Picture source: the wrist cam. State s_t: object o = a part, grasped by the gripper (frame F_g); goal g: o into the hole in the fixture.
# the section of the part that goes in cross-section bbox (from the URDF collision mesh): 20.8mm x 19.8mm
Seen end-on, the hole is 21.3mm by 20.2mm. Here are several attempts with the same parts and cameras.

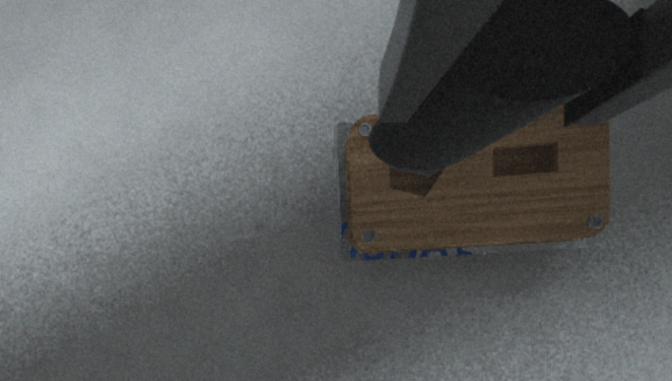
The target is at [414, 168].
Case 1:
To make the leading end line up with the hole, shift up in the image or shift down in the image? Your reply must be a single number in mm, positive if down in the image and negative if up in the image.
1.1
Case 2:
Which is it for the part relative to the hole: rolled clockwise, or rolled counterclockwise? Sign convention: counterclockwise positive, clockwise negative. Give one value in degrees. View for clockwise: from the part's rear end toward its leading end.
1
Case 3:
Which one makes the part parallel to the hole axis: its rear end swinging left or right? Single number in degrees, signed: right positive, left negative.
-5

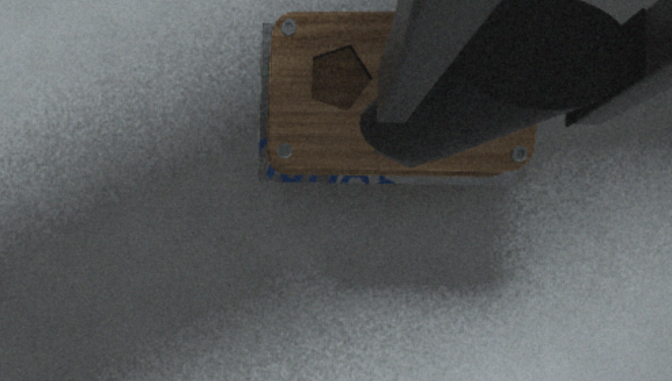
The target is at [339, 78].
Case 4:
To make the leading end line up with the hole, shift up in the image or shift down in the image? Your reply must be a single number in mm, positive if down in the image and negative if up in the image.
-21.0
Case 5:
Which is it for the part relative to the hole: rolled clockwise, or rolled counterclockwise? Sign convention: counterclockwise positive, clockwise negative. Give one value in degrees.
-4
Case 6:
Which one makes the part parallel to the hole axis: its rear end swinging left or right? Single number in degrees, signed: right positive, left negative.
-4

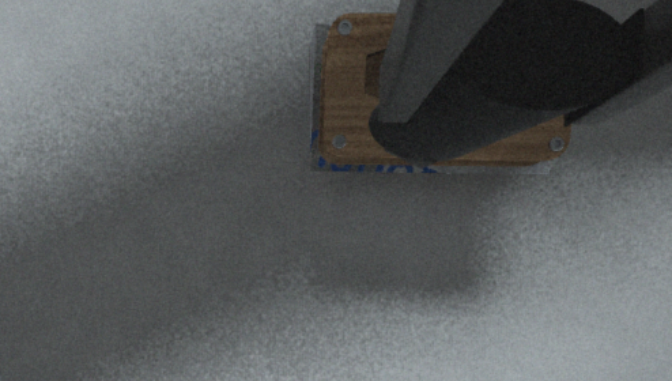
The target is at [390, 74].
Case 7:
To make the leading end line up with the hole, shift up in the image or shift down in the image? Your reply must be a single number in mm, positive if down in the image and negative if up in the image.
-27.1
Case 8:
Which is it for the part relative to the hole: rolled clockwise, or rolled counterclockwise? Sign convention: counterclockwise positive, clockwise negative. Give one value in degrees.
-6
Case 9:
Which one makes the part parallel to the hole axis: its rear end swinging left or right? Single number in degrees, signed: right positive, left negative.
-1

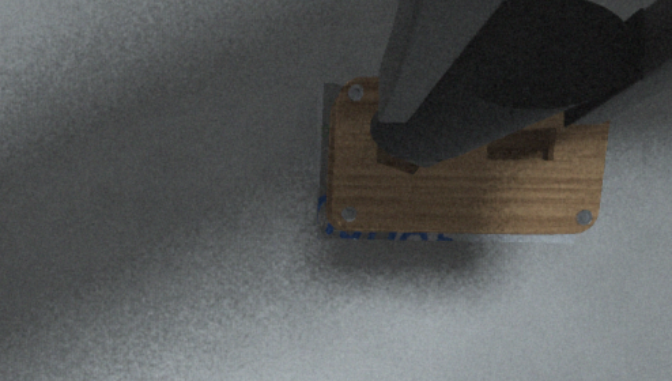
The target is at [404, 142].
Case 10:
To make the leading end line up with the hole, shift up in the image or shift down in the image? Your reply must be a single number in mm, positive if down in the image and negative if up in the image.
0.0
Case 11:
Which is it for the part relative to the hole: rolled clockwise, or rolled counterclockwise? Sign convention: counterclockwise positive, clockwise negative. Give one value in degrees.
0
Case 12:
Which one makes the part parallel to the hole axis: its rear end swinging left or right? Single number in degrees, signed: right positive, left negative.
0

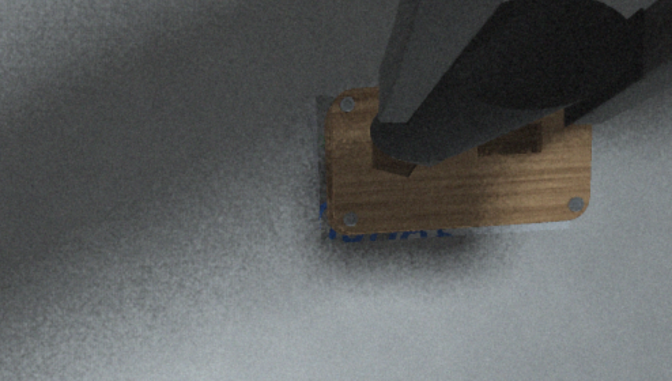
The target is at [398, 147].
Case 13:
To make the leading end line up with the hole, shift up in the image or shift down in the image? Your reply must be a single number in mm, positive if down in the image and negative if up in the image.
0.1
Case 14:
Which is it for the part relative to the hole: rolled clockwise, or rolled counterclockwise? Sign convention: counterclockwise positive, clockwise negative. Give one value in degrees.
0
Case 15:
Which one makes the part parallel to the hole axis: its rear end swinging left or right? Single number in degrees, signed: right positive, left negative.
0
